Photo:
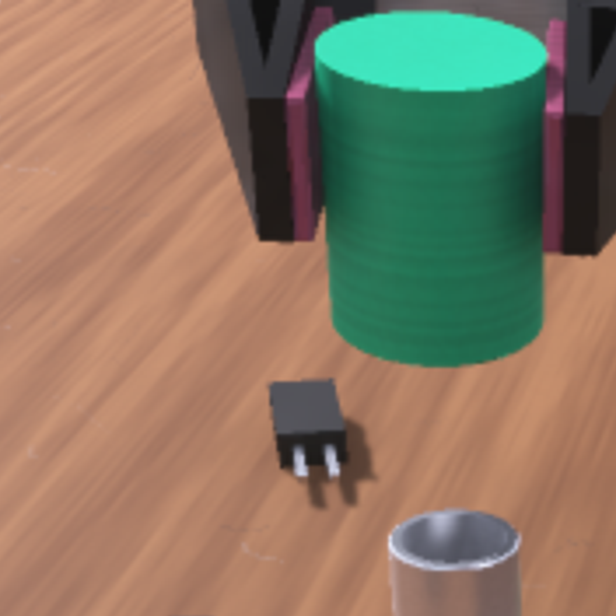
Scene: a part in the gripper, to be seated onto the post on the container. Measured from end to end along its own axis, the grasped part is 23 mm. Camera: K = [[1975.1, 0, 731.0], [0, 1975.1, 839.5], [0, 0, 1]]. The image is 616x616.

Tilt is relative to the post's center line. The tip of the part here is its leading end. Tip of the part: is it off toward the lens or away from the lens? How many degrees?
Away from the lens, 4.5°
